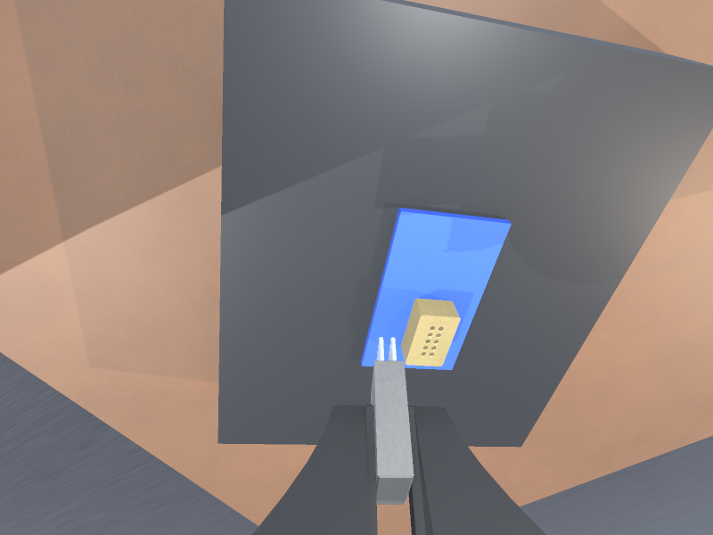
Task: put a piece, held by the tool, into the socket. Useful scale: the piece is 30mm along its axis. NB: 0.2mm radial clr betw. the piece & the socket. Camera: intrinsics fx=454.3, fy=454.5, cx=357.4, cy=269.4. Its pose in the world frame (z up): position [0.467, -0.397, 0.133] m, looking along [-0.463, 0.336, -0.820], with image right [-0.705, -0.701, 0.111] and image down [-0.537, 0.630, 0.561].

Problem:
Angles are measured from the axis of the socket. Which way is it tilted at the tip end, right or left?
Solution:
right
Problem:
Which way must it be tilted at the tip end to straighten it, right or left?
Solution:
left
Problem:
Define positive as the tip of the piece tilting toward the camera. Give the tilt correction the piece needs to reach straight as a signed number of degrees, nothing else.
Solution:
-9
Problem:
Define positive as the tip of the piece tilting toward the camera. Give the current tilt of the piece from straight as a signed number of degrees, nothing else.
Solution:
9
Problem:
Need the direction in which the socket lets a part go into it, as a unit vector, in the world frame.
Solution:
[0.00, 0.00, -1.00]
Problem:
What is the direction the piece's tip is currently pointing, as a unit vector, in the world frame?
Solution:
[0.05, -0.21, -0.98]
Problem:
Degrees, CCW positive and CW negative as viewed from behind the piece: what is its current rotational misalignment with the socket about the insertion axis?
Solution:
9°
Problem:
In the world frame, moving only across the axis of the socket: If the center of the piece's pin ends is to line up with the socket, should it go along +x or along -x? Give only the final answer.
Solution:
-x
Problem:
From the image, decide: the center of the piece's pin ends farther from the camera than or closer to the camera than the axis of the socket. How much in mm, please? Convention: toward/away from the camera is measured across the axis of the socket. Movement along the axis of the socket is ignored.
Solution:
24.1 mm closer
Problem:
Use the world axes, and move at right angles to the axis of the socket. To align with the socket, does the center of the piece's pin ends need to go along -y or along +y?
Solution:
+y
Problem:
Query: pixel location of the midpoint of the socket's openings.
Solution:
[432, 342]
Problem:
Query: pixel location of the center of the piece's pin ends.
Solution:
[385, 352]
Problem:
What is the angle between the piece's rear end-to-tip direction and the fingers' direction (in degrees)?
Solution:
0
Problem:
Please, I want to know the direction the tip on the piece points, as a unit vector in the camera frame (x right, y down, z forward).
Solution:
[0.00, -0.71, 0.71]
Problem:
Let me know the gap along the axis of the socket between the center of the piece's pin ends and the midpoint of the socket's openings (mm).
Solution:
22.5
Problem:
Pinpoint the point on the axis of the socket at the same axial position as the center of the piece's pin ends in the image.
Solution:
[453, 403]
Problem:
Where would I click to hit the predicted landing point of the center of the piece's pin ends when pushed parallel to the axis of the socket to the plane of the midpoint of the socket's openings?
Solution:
[371, 291]
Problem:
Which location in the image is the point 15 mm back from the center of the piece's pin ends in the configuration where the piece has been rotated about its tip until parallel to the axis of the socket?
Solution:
[397, 406]
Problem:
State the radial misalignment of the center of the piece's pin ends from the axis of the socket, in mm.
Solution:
27.0
